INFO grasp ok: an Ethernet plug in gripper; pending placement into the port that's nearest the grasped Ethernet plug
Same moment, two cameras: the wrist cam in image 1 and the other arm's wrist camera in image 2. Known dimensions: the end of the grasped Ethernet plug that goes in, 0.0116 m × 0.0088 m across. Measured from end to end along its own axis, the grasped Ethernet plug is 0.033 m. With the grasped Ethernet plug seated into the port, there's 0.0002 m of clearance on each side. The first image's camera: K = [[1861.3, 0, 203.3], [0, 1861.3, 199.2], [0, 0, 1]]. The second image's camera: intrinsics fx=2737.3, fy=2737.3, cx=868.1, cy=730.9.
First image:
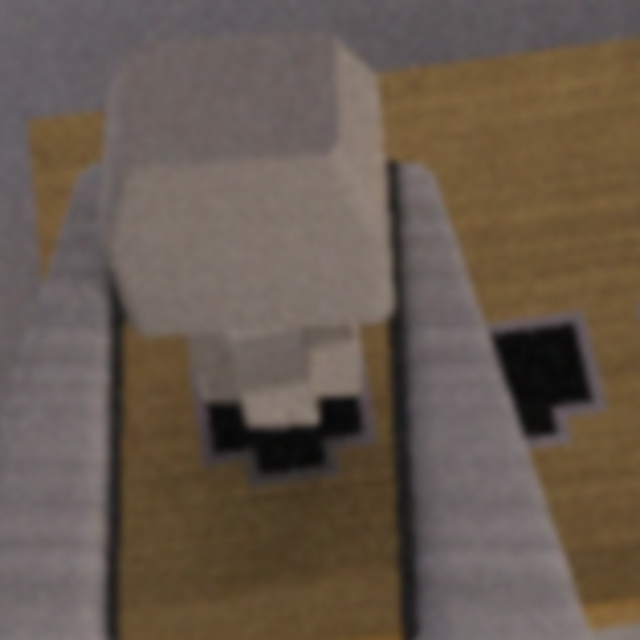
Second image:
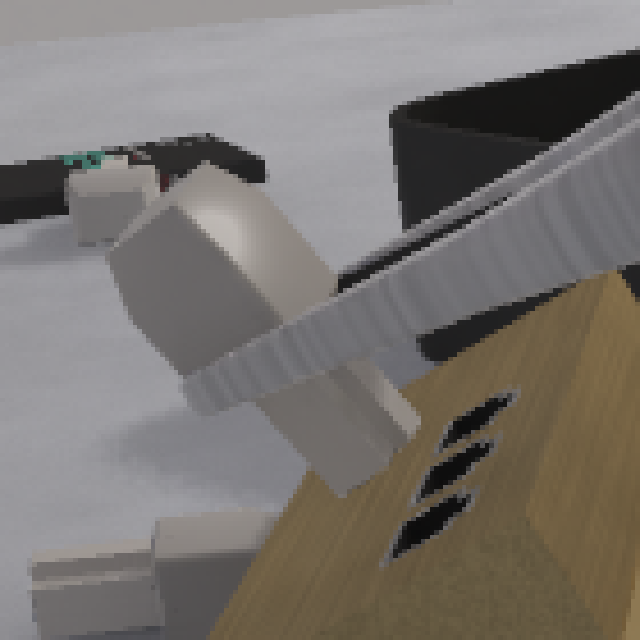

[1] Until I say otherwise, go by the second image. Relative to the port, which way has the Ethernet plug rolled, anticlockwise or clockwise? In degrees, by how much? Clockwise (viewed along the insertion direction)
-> 7° clockwise
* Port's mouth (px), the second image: [424, 526]
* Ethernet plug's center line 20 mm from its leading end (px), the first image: [252, 213]
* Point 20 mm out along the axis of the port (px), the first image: [278, 293]
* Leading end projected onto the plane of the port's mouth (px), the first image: [284, 403]
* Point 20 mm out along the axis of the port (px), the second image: [312, 364]
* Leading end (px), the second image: [378, 458]
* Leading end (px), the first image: [282, 360]
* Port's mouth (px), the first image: [282, 403]
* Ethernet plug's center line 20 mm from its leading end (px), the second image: [245, 307]

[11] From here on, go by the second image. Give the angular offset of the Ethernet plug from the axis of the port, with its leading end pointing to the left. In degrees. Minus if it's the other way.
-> -7

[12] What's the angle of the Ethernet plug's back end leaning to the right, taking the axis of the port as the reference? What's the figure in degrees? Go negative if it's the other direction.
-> -7
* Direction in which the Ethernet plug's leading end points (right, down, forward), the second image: [0.59, 0.71, 0.38]

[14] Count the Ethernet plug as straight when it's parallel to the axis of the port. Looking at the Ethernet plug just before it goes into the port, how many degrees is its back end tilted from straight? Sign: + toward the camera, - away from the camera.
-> +2°

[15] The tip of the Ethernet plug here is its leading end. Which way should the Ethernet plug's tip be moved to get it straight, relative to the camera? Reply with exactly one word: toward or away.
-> toward

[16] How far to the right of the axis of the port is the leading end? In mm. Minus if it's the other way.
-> 0.1
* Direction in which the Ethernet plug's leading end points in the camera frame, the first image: [0.13, 0.55, 0.82]
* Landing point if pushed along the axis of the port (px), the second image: [424, 526]
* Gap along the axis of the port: 8.5 mm
